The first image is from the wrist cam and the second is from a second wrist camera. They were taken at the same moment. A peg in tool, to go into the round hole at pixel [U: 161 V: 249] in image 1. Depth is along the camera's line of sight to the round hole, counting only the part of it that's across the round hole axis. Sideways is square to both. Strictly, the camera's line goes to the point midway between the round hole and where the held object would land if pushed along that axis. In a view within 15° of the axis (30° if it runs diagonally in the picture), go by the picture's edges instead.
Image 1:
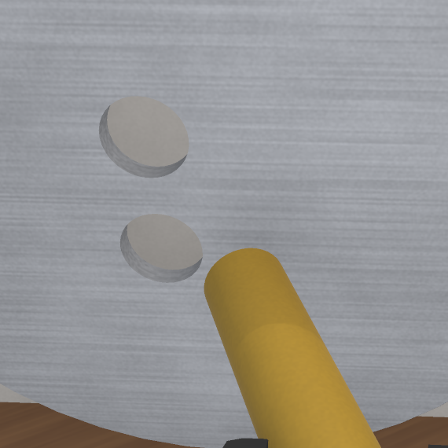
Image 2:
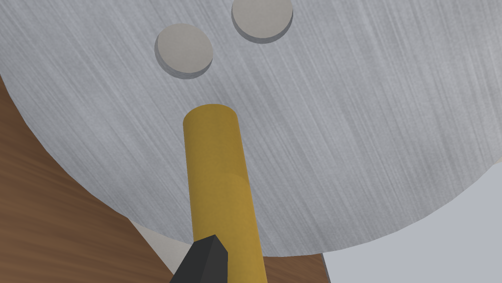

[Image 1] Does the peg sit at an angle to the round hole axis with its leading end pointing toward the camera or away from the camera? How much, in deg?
10 degrees away

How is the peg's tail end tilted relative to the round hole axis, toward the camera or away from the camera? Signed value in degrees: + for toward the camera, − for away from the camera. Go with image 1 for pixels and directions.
+10
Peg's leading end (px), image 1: (244, 283)
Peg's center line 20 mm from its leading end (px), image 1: (274, 347)
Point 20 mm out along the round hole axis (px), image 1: (132, 310)
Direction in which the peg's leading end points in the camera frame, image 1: [-0.37, -0.48, 0.80]
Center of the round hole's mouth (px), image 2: (183, 52)
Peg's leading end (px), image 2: (210, 122)
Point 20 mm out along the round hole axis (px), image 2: (170, 82)
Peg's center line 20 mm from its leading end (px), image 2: (218, 182)
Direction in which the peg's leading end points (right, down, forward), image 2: [-0.15, -0.79, 0.60]
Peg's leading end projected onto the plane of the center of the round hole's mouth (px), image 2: (214, 105)
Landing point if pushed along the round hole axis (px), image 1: (253, 253)
